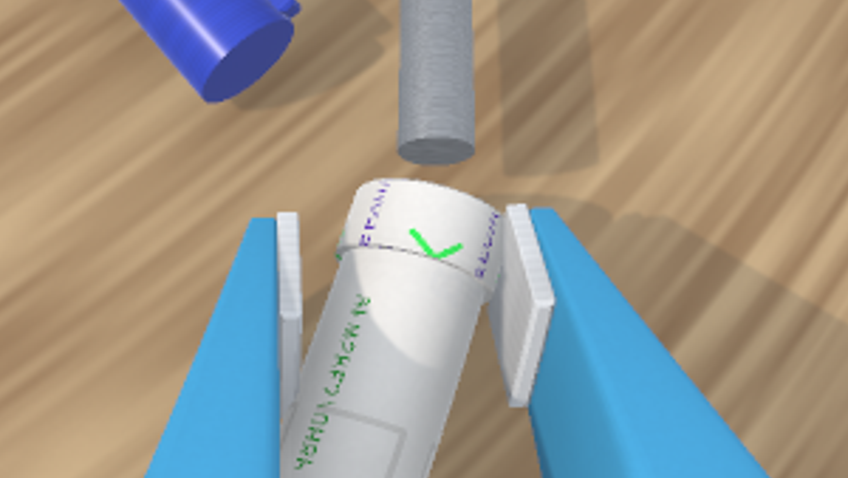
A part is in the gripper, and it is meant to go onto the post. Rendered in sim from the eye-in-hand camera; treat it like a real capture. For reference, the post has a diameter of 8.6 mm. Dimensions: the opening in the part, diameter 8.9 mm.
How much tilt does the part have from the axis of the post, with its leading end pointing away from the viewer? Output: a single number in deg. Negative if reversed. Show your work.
If it were straight, the part would be seen about 71° from end-on
It's seen about 69° from end-on
Its rear end leans 71 - 69 = 2° toward the viewer, so its leading end points away from the viewer
Answer: +2
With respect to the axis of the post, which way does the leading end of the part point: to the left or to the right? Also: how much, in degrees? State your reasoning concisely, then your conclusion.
Leading end at (433, 212)
30 mm back along its center line: (350, 461)
If it were straight, that would be at (424, 473)
The difference has a component of 74.9 px to the left
At about 9.77 px/mm, that's 74.9 / 9.77 = 7.7 mm
Its rear end leans asin(7.7 / 30) = 15° that way, so its leading end points to the right
Answer: Right, 15°
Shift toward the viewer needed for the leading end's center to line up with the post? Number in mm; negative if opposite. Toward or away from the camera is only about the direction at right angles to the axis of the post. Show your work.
Leading end at (433, 212), post at (436, 151)
Gap along the axis ≈ 5.4 mm
Pushed straight on, it lands at (434, 169)
Its miss has a component of 17.5 px away from the viewer
Scale that way ≈ 3.21 px/mm
Offset = 17.5 / 3.21 = 5.5 mm
Answer: +5.5
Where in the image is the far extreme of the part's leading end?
(432, 238)
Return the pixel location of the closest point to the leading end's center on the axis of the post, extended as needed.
(435, 196)
